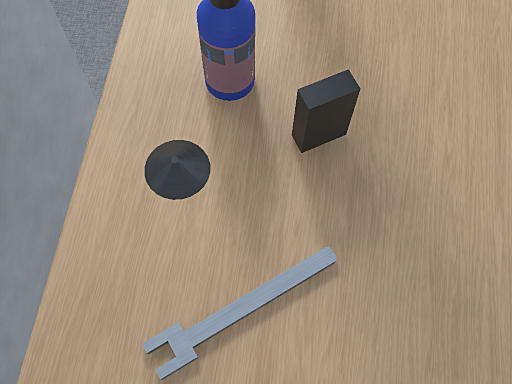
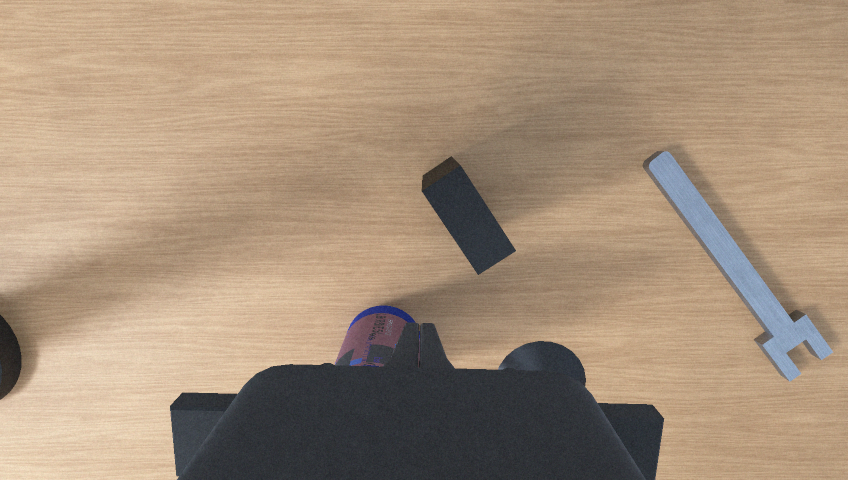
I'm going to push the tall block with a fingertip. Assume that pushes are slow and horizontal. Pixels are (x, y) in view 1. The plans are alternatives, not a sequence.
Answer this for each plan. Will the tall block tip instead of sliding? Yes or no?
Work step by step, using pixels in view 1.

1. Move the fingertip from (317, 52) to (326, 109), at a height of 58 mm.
Center of mass: (323, 113)
The push is 58 mm up, and the edge of the base is 13 mm past the center of mass.
Tipping takes table friction over about 0.2, and most tables have more.
Answer: Yes

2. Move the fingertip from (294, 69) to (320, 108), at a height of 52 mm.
Center of mass: (323, 113)
The push is 52 mm up, and the edge of the base is 12 mm past the center of mass.
Tipping takes table friction over about 0.2, and most tables have more.
Answer: Yes
